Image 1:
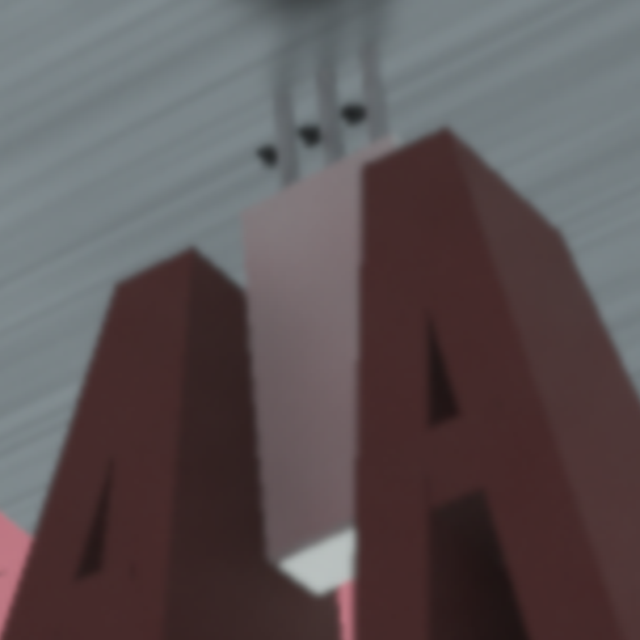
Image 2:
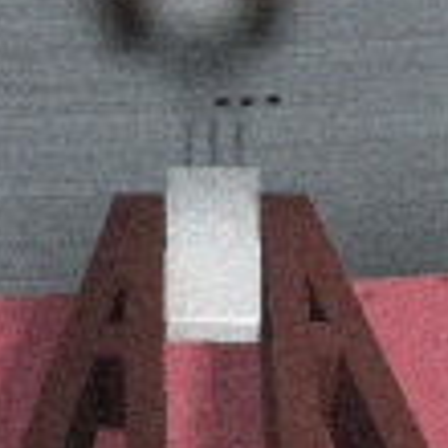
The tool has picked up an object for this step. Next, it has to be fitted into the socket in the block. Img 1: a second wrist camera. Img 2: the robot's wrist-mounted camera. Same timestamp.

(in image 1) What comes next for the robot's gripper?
Tilt the object's rear end 7.0 deg left and 2.8 deg to the near side, pivoting on its tip. Move the object 0.0047 m to the far side. Then push it straight in.
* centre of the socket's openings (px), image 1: [312, 136]
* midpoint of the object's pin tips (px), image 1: [325, 74]
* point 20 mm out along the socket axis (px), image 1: [295, 481]
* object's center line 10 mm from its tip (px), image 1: [344, 244]
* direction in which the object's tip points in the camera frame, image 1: [-0.05, -0.63, 0.77]
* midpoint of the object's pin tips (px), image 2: [213, 127]
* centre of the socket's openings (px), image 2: [247, 102]
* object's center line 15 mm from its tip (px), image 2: [212, 243]
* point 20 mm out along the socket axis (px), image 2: [262, 275]
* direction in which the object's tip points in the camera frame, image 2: [0.04, -0.61, 0.79]
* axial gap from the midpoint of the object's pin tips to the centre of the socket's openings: 0.0004 m
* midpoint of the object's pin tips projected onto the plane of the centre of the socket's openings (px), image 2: [213, 124]
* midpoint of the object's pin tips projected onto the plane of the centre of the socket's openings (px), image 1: [325, 68]
